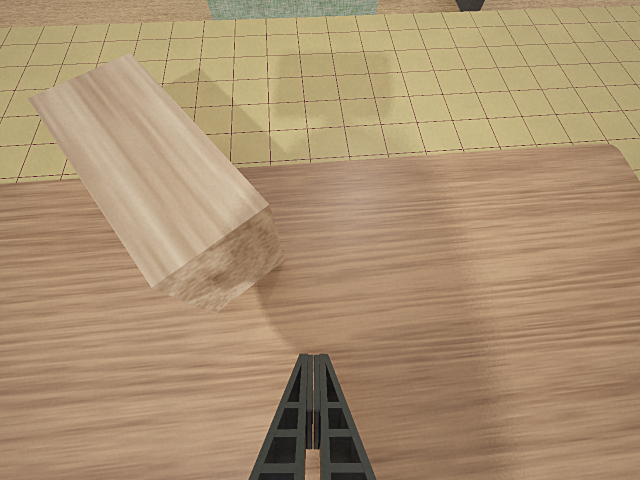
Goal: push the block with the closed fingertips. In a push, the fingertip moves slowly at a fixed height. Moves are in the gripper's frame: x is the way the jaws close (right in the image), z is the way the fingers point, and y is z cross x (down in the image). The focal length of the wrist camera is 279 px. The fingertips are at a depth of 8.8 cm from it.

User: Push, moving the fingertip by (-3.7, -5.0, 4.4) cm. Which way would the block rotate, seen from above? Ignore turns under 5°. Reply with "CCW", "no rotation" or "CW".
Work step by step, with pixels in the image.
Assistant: The push goes from (313, 371) to (224, 191).
In the image, it goes mostly up.
The center of mass is at (174, 190). Projected to the push's height, it's at (148, 159).
The push's line passes right of the center of mass.
Pushing up, right of the center of mass, turns it counterclockwise.
Answer: CCW

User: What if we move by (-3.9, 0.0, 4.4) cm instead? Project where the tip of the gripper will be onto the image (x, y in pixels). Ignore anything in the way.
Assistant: (230, 298)

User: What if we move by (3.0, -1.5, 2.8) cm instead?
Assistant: (389, 287)

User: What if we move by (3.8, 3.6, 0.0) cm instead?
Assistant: (418, 452)

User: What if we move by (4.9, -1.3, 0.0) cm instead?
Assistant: (475, 338)
